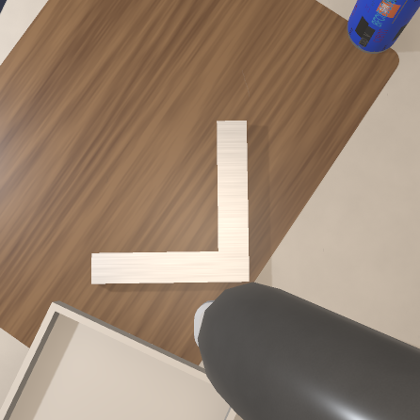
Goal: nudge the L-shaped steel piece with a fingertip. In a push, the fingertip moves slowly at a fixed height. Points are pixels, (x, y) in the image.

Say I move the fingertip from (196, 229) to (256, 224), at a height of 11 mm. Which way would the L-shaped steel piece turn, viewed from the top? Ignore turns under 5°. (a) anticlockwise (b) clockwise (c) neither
c
